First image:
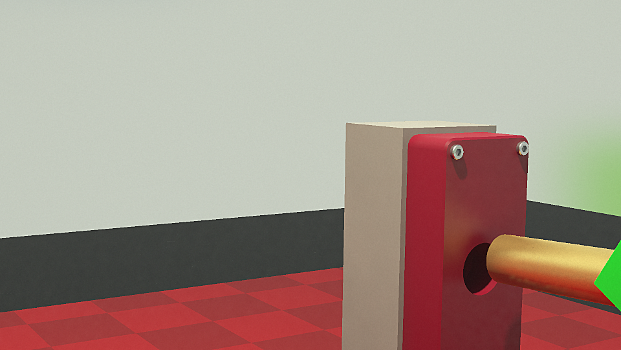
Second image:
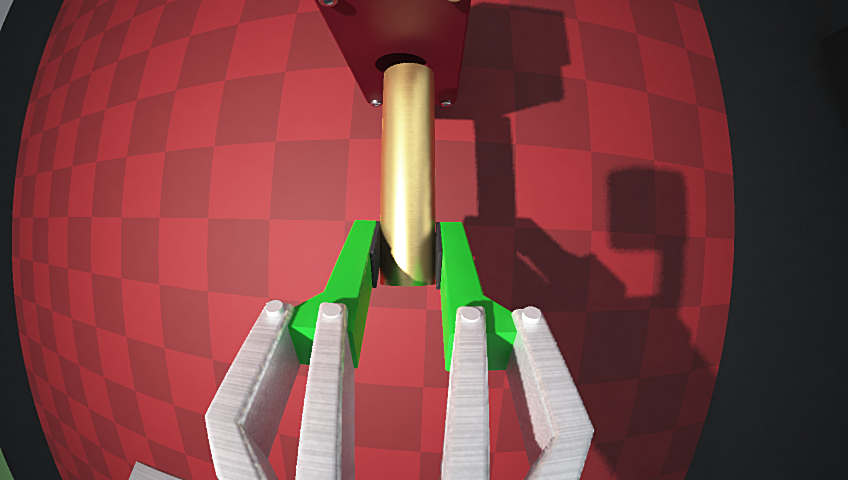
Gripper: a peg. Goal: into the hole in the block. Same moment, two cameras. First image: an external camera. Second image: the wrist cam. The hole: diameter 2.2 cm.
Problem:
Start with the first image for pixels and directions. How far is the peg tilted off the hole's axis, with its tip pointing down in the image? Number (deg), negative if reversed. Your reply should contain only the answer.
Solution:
3
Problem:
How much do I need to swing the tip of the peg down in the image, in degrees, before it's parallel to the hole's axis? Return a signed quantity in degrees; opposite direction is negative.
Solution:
-3
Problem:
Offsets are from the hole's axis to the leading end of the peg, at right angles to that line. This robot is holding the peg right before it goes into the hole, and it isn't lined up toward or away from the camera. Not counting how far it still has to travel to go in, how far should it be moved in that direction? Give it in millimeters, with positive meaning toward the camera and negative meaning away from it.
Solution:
+2.2 mm
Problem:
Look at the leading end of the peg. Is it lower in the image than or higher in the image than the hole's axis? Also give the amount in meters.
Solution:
Higher, 0.0063 m
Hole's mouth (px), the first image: (482, 269)
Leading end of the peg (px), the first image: (503, 258)
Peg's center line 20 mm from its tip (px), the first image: (542, 265)
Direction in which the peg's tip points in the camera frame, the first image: [-0.57, -0.05, 0.82]
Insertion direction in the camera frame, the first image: [-0.55, -0.10, 0.83]
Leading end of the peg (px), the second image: (409, 75)
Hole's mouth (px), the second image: (401, 65)
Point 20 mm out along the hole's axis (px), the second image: (399, 108)
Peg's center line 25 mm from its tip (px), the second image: (408, 132)
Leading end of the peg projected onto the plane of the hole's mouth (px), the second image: (409, 59)
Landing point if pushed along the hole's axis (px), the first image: (489, 255)
